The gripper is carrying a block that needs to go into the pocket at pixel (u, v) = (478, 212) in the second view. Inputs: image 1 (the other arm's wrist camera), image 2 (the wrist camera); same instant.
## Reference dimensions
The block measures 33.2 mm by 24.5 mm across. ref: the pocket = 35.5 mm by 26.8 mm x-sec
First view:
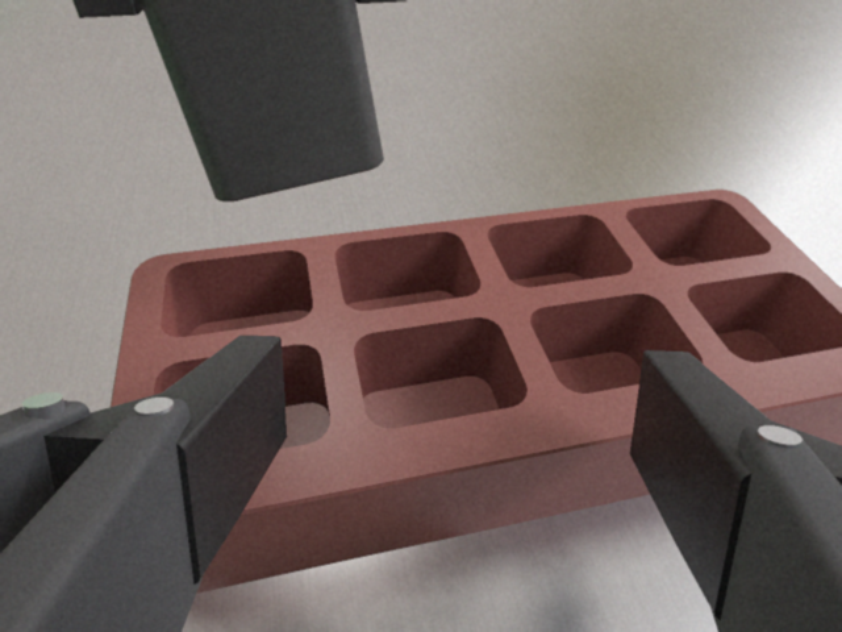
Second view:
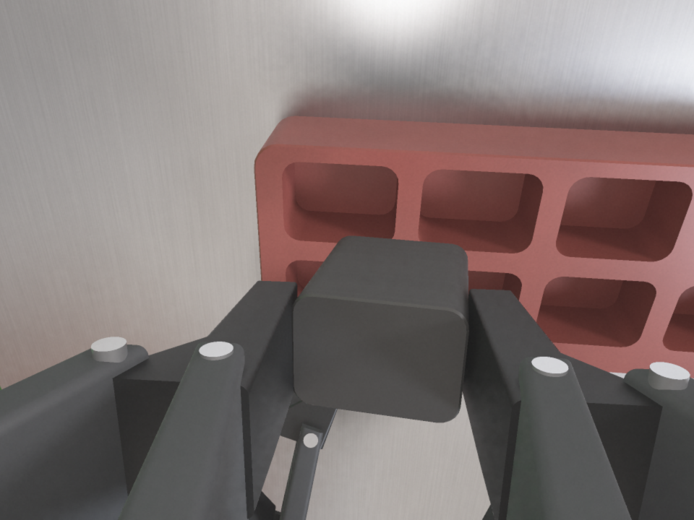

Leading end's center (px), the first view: (297, 163)
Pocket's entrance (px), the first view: (406, 268)
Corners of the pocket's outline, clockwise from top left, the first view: (332, 244), (457, 229), (486, 294), (346, 314)
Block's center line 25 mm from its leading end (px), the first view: (261, 31)
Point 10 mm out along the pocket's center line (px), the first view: (406, 238)
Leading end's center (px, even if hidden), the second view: (398, 284)
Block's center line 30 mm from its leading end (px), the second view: (382, 338)
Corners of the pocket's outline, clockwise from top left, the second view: (424, 168), (546, 174), (529, 254), (416, 247)
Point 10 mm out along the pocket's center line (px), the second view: (482, 227)
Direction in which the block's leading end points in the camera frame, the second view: [0.20, -0.32, 0.92]
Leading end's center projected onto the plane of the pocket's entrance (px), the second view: (398, 222)
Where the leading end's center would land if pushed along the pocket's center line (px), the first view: (315, 292)
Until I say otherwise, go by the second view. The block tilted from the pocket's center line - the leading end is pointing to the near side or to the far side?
Far side
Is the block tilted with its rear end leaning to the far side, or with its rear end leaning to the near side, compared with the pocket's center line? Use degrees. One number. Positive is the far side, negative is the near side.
-12
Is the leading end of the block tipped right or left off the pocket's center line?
Right
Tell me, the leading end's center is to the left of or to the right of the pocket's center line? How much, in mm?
Left, 24.5 mm
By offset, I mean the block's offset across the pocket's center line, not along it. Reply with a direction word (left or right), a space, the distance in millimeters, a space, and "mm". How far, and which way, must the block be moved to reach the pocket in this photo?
right 24.5 mm
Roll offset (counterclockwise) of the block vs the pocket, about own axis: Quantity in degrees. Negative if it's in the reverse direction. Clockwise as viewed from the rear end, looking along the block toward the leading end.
2
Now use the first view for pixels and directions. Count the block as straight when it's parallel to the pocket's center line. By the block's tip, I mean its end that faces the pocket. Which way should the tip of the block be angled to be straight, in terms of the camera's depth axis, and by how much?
Away from the camera, 9°
